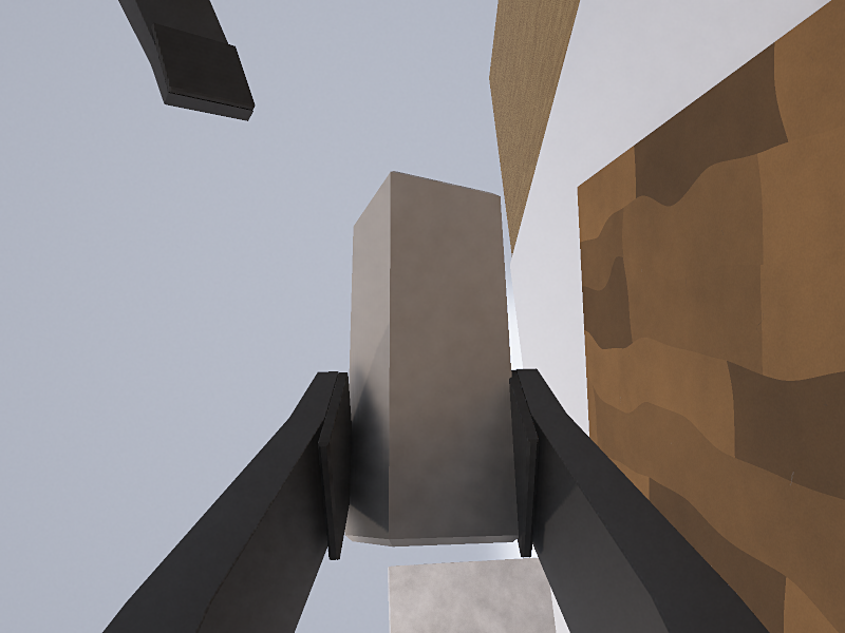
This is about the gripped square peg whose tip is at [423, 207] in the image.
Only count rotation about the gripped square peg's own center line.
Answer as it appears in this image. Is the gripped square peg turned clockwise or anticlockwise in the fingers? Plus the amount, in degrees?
Clockwise, 24°

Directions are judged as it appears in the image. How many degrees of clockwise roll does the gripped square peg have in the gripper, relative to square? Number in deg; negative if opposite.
24

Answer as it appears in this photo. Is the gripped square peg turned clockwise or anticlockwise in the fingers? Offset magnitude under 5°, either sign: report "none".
Clockwise

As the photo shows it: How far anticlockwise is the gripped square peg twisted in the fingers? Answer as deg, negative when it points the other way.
-24
